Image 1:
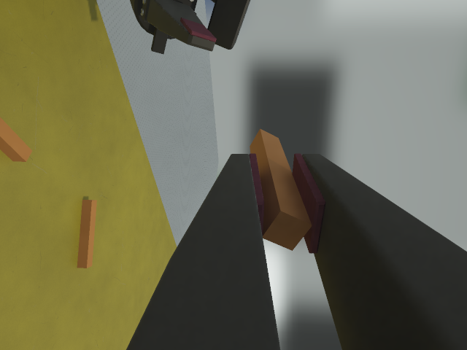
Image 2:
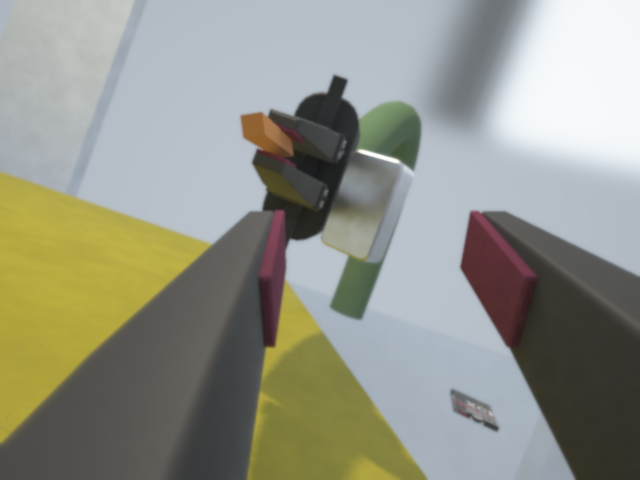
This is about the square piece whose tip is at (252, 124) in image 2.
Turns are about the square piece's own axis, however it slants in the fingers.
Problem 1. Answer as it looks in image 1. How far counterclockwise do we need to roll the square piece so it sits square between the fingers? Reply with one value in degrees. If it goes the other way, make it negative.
+28
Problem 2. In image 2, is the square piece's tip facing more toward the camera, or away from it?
Toward
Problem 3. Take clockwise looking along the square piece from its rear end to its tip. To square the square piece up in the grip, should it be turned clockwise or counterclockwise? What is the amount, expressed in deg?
Counterclockwise, 28 degrees
